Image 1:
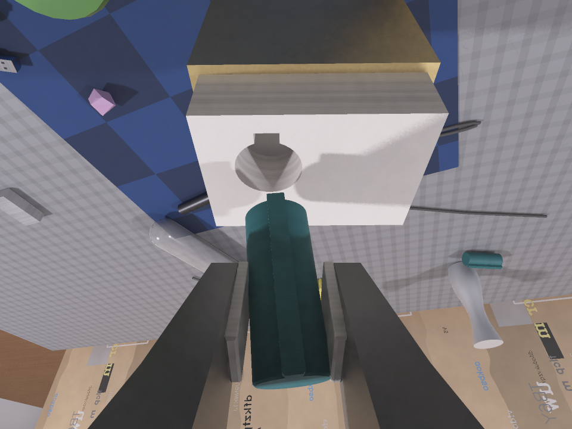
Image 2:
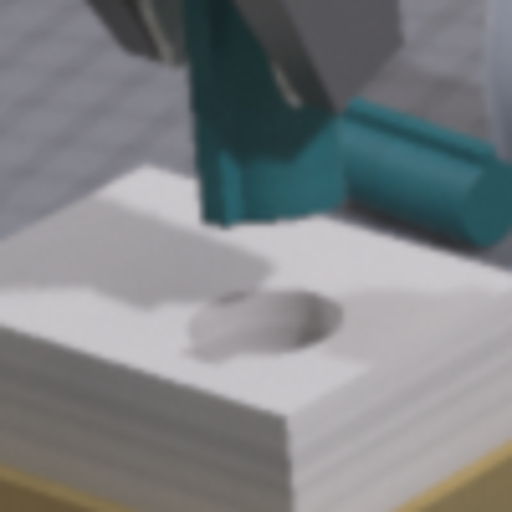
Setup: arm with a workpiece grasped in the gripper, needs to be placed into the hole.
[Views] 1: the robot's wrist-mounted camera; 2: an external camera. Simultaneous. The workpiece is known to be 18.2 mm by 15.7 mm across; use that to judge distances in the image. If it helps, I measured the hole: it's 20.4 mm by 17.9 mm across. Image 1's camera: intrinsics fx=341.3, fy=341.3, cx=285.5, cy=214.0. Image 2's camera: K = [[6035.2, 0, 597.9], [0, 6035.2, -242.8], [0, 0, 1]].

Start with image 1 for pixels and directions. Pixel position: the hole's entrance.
[268, 168]
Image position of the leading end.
[276, 216]
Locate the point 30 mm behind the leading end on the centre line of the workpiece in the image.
[288, 336]
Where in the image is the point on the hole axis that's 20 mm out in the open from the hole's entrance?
[265, 228]
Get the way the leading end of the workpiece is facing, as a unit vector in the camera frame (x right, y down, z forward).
[-0.10, -0.83, 0.55]
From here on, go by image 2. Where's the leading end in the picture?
[277, 206]
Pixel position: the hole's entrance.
[265, 322]
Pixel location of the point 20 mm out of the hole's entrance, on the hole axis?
[251, 160]
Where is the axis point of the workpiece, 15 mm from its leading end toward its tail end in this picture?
[266, 78]
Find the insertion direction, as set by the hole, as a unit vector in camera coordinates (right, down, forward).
[0.06, 0.94, 0.34]
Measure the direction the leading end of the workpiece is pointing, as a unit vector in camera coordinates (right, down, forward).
[0.07, 0.98, 0.20]
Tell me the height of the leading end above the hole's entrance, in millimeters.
11.8 mm
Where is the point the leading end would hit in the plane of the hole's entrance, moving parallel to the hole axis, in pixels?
[285, 300]
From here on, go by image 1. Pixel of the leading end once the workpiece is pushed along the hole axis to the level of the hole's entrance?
[276, 183]
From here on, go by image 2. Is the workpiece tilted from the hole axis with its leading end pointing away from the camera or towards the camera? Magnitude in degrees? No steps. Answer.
Towards, 8°
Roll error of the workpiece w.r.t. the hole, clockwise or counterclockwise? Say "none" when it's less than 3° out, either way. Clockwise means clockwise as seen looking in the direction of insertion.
none
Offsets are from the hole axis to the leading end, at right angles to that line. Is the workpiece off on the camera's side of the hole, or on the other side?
the other side
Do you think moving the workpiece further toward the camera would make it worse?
No
